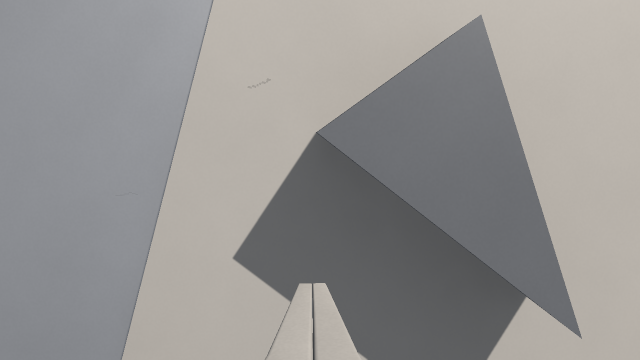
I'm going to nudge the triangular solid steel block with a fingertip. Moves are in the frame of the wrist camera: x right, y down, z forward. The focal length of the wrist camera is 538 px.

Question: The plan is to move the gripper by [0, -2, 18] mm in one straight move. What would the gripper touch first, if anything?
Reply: Nothing

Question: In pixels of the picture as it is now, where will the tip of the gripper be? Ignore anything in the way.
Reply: [312, 284]
